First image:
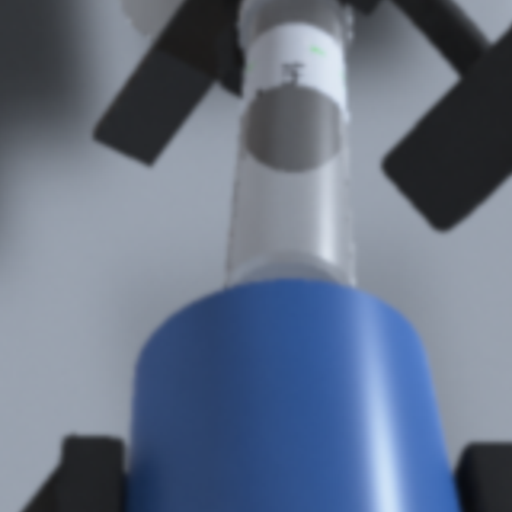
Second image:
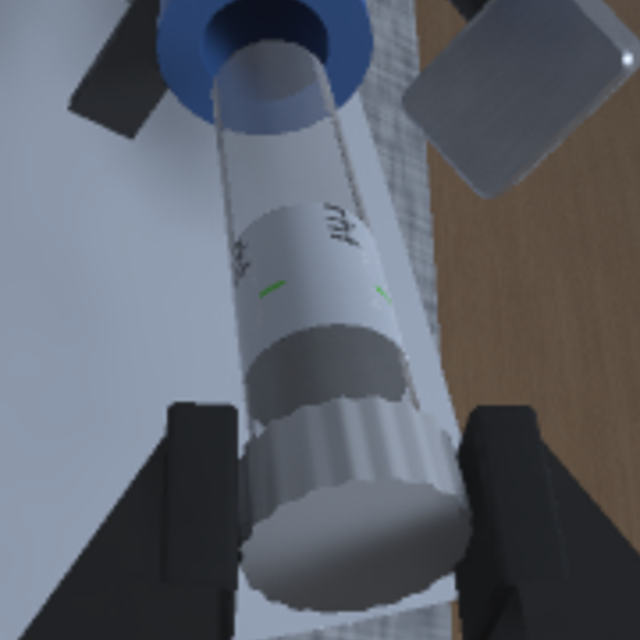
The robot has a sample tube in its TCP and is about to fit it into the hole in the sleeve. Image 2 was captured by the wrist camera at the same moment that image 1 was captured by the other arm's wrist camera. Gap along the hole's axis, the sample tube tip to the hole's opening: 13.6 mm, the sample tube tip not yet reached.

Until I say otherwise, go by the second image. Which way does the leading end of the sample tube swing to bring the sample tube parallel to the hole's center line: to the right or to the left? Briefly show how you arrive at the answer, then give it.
Leading end at (269, 88)
50 mm back along its center line: (319, 344)
If it were straight, that would be at (290, 367)
The difference has a component of 30.1 px to the right
At about 9.94 px/mm, that's 30.1 / 9.94 = 3.0 mm
Its tail end leans asin(3.0 / 50) = 3° that way, so its leading end points to the left
Final answer: right
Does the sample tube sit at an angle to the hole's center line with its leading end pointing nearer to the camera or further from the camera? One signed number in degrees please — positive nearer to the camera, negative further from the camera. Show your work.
If it were straight, the sample tube would be seen about 34° from end-on
It's seen about 31° from end-on
Its tail end leans 34 - 31 = 3° nearer to the camera, so its leading end points further from the camera
Final answer: -3
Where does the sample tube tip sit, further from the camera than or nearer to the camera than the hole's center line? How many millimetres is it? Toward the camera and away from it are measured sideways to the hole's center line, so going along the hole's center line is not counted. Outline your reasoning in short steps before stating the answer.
The second image: leading end at (269, 88), hole at (265, 48)
The first image: leading end at (288, 306), hole at (281, 386)
Let g be the gap along the axis, d the offset away from the second image's camera, and s the offset to the right in the second image
s ≈ 0.2 mm
In the second image it looks 5.5 mm out along the axis: 0.53 g + 0.85 d = 5.5
In the first image it looks 9.5 mm out along the axis: 0.76 g + 0.46 d + 0.45 s = 9.5
Solving: g = 13.6 mm, d = -2.0 mm
Final answer: 2.0 mm nearer
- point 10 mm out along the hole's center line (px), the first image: (276, 320)
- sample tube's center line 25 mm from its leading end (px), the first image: (292, 178)
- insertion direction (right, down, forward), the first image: [0.01, 0.64, -0.77]
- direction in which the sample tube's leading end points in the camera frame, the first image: [-0.07, 0.64, -0.76]
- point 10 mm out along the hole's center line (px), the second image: (268, 86)
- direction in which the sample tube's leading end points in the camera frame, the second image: [-0.08, -0.58, 0.81]
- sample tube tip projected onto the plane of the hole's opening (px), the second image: (265, 36)
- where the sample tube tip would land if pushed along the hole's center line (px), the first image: (296, 392)
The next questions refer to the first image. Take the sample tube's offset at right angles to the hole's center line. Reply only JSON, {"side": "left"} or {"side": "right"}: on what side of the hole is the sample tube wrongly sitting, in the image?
{"side": "right"}
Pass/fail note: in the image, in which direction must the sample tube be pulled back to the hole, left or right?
Left
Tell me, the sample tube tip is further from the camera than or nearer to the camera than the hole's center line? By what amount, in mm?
1.3 mm further
